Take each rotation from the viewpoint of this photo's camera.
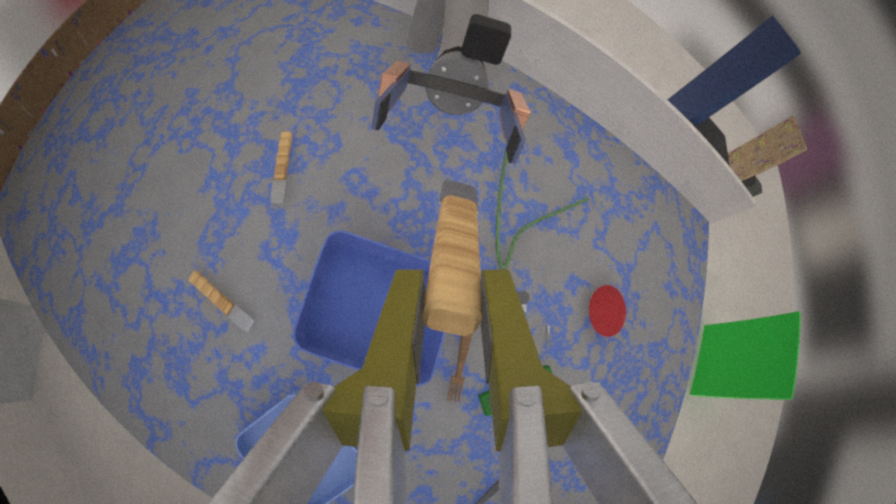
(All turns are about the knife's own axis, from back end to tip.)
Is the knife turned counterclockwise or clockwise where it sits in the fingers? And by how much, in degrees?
clockwise, 16°
